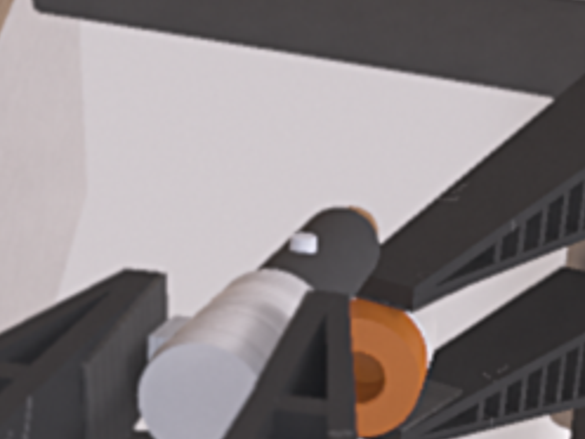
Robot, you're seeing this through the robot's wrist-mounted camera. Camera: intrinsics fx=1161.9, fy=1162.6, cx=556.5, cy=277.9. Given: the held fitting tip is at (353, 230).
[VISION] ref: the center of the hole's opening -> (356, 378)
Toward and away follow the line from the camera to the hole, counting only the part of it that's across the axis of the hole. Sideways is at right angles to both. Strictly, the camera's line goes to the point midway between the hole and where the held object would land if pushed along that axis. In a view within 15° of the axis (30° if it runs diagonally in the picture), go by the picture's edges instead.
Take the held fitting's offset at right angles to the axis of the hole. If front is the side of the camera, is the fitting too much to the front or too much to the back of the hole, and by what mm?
Too much to the front, 21.2 mm.

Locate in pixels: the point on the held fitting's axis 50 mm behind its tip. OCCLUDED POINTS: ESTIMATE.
(255, 342)

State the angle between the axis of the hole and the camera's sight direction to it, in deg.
24.9°

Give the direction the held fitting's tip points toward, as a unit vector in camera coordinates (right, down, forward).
[0.04, -0.28, 0.96]

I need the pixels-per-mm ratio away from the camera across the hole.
5.9

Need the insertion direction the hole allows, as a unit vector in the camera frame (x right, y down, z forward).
[0.02, -0.30, 0.95]

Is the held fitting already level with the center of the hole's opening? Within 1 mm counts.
Yes
